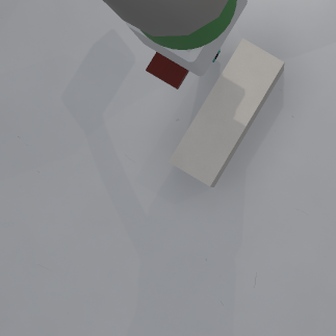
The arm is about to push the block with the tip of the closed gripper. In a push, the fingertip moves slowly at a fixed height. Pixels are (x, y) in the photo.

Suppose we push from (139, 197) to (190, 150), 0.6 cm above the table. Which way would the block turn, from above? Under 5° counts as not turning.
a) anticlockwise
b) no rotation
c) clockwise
b
